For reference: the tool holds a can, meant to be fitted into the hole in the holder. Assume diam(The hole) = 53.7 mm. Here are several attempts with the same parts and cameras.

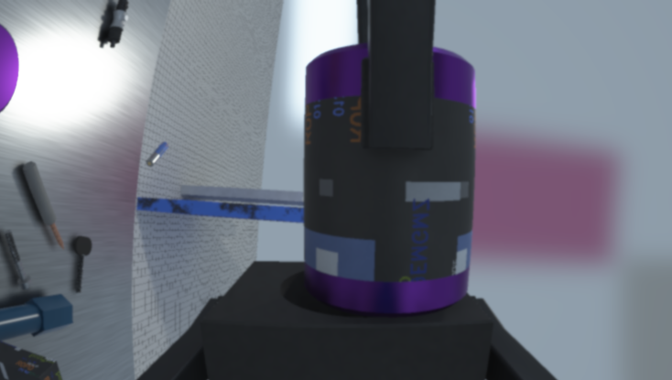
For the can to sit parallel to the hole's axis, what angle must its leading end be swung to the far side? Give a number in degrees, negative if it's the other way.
0
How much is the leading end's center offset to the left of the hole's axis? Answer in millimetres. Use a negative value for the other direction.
-7
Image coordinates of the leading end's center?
x=386, y=289

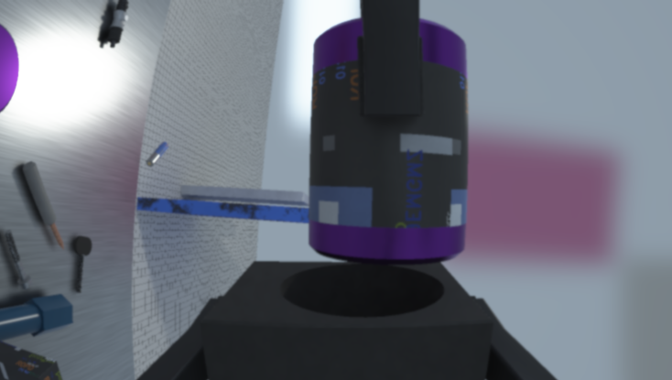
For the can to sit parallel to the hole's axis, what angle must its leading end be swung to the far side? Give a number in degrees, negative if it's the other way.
4
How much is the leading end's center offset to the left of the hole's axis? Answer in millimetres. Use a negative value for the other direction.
-8
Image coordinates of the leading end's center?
x=386, y=250

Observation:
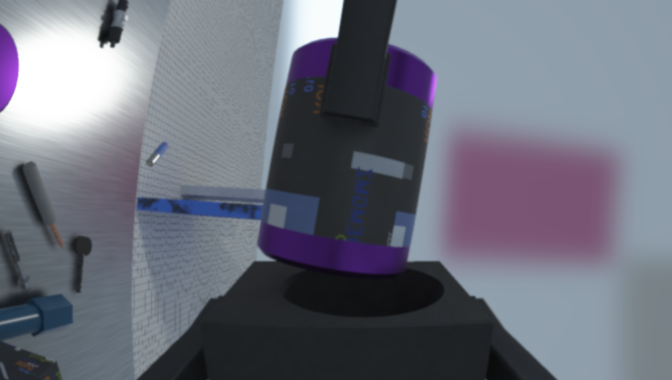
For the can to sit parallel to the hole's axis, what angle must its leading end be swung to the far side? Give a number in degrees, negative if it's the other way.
6
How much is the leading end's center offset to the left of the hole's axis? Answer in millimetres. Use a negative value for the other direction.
10
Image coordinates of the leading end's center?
x=330, y=261

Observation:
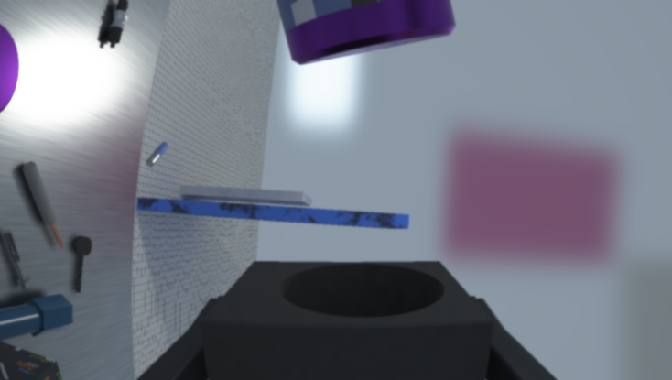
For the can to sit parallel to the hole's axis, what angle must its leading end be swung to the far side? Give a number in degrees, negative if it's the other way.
-14
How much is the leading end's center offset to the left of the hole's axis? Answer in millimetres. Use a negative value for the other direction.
-4
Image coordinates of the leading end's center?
x=375, y=48

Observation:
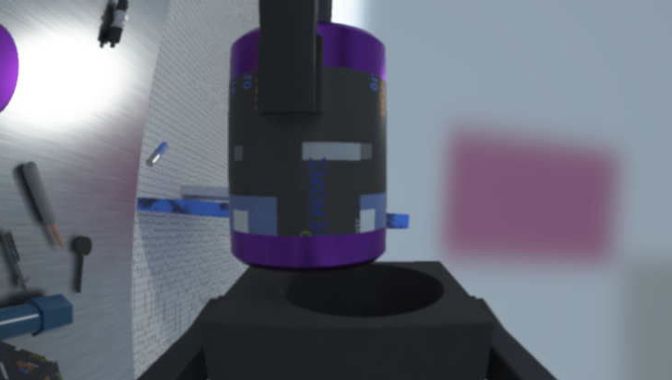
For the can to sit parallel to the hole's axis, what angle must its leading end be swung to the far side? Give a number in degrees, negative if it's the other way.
2
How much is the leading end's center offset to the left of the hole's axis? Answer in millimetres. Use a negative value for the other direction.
17
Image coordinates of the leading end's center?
x=308, y=254

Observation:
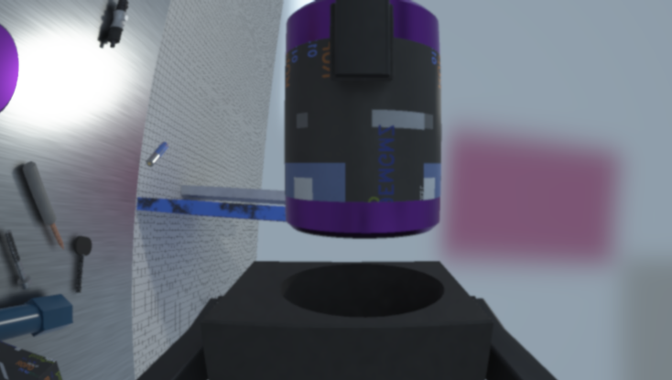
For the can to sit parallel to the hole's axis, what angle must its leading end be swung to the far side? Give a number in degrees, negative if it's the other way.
0
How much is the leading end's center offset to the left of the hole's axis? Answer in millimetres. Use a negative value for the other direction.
0
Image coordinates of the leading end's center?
x=362, y=224

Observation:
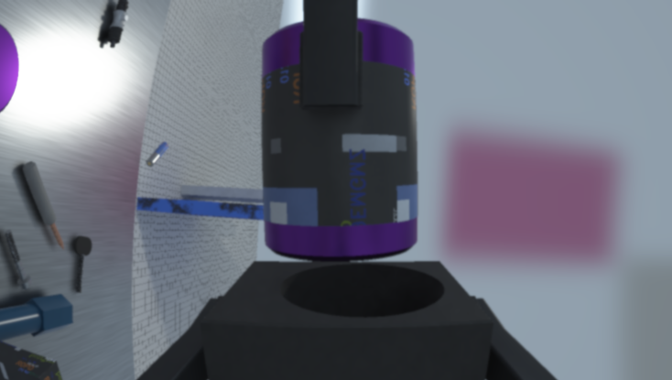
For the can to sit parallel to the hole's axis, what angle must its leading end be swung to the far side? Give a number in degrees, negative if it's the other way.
2
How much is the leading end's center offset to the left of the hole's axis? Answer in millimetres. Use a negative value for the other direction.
7
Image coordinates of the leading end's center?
x=341, y=246

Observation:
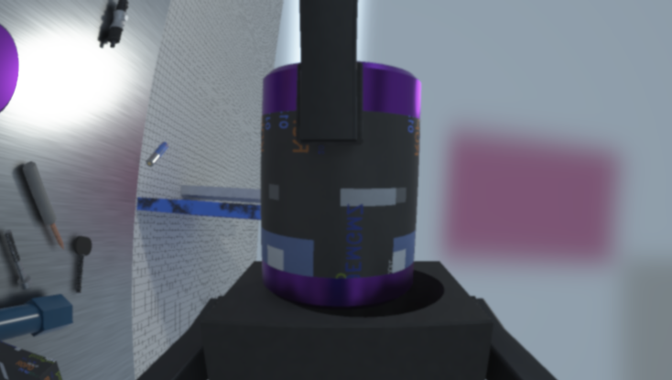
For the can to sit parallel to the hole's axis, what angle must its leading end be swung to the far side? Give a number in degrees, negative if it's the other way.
-1
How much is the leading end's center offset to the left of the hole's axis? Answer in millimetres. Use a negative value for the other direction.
8
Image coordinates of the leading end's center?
x=337, y=283
